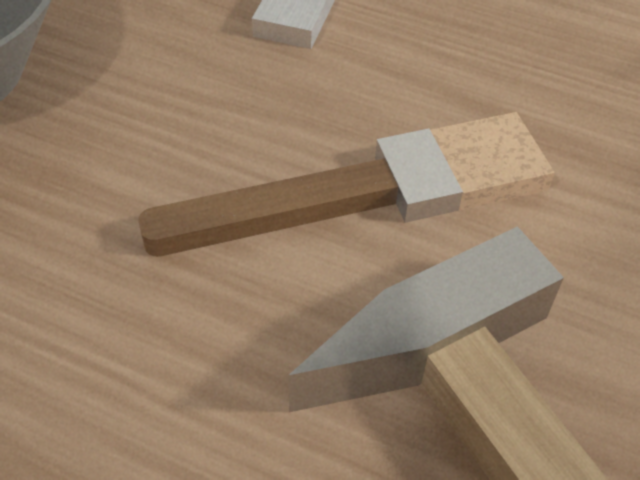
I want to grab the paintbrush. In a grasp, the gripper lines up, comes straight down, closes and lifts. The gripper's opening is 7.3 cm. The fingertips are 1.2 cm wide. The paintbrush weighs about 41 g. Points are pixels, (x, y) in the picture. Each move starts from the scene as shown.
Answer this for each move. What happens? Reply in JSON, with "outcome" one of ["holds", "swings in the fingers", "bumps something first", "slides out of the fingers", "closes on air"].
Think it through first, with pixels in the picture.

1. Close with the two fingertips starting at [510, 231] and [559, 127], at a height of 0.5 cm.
Way in: clear.
The fingers overlap it by 0.7 cm from their tips.
They meet a corner or a slope.
That's too steep for friction to hold.
Answer: {"outcome": "slides out of the fingers"}

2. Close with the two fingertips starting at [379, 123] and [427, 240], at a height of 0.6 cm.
Way in: clear.
The fingers overlap it by 0.7 cm from their tips.
Width at the pads: 4.1 cm
Once gripped, the pads press on it head-on.
Weight: about 41 g
Center of mass: [381, 182], 0.8 cm horizontally from the middle of where it's gripped
The pads can hold that.
Answer: {"outcome": "holds"}

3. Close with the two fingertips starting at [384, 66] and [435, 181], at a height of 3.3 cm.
Way in: clear.
Between the pads: nothing. They close 2.0 cm short of it.
Answer: {"outcome": "closes on air"}
